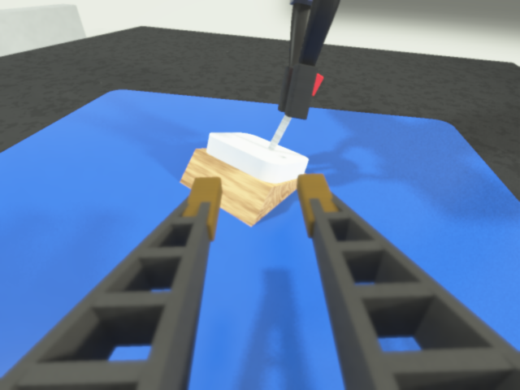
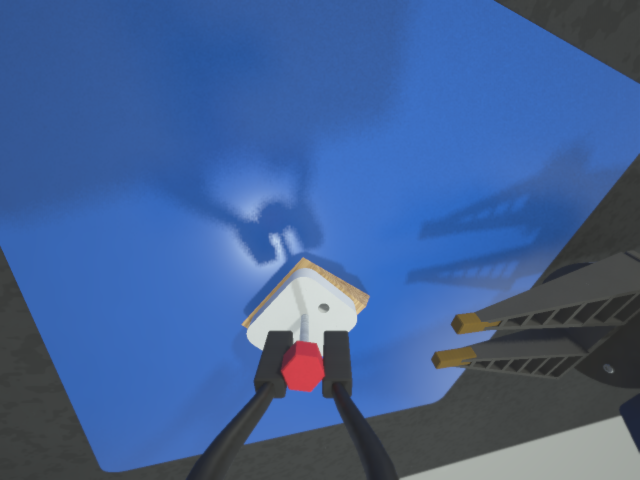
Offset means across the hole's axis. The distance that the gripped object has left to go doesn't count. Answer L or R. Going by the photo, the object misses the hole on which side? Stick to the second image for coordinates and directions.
L

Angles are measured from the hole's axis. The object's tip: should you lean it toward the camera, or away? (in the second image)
toward

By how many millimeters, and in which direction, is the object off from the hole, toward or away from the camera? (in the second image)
6.1 mm away from the camera

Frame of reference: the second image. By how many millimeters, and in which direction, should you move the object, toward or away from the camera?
6.1 mm toward the camera

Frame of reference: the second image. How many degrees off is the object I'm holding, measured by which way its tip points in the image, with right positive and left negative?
-3°

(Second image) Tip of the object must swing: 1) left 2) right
2

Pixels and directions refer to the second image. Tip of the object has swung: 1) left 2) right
1
